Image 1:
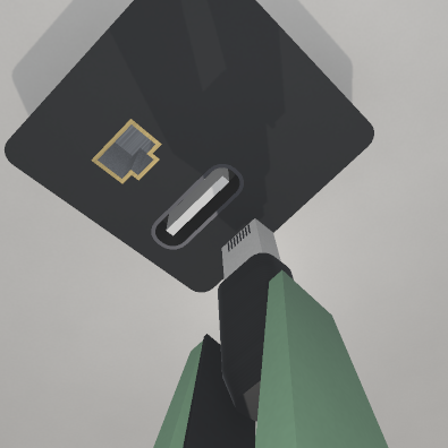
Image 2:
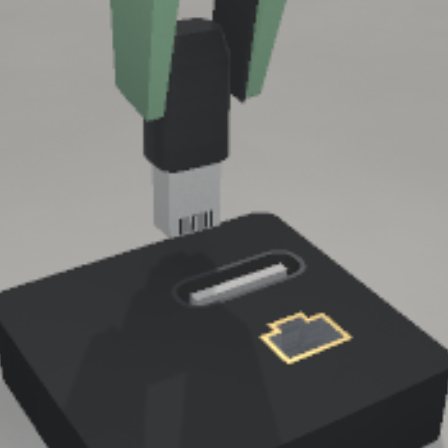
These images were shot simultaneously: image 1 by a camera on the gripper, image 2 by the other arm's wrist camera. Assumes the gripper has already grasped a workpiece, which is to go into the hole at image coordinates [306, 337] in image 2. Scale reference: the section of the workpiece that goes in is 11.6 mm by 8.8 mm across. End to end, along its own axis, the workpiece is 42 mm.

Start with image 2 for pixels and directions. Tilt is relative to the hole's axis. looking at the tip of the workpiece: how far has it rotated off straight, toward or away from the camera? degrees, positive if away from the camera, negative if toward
-4°
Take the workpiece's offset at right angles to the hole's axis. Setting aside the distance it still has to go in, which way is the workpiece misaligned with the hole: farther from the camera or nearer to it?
Farther
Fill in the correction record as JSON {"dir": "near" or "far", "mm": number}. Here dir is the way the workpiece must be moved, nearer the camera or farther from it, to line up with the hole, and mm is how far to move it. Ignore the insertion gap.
{"dir": "near", "mm": 27.4}
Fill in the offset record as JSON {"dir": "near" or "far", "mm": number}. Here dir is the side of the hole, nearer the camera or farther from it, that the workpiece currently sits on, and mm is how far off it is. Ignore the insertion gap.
{"dir": "far", "mm": 27.4}
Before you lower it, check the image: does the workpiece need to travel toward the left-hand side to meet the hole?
No
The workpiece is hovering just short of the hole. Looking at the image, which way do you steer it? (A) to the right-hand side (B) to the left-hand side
A
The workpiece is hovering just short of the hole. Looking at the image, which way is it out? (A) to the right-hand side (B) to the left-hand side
B
